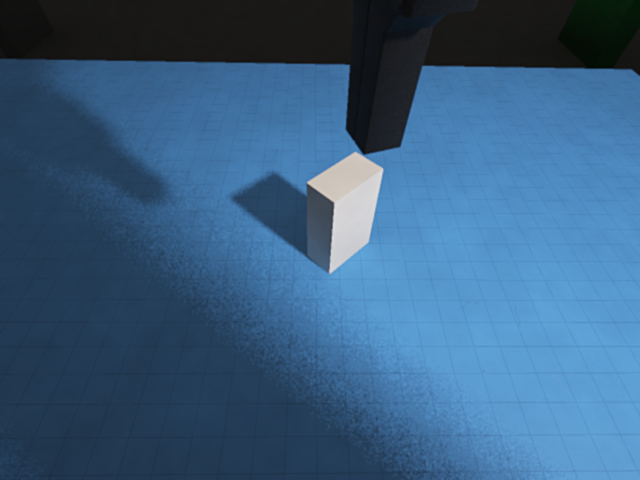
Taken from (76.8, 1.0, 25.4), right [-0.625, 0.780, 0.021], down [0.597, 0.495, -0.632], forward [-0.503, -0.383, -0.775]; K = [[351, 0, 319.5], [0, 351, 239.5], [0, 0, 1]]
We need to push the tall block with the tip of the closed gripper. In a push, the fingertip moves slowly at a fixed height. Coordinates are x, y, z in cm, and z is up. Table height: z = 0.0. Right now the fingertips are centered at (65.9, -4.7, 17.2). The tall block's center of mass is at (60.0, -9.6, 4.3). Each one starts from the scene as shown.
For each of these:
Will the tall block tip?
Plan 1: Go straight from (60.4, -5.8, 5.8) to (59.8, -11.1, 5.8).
Yes
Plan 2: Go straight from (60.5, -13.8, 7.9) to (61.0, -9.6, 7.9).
Yes
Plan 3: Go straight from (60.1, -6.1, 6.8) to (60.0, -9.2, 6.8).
Yes
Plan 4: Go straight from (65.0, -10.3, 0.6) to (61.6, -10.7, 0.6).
No
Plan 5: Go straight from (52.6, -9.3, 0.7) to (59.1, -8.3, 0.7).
No
